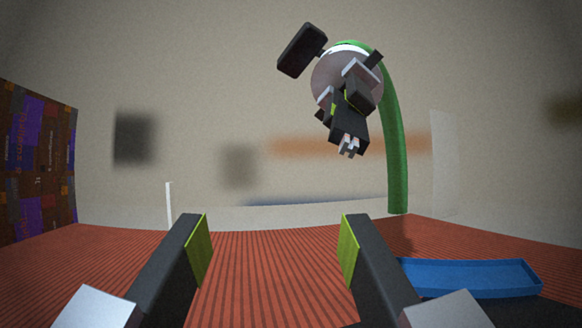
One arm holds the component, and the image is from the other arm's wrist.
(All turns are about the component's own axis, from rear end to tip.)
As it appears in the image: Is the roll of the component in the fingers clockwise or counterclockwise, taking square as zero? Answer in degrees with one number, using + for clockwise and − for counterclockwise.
-19
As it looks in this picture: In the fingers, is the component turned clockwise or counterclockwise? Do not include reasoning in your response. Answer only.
Counterclockwise
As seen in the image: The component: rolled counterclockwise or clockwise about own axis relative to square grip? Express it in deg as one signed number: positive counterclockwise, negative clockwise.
+19
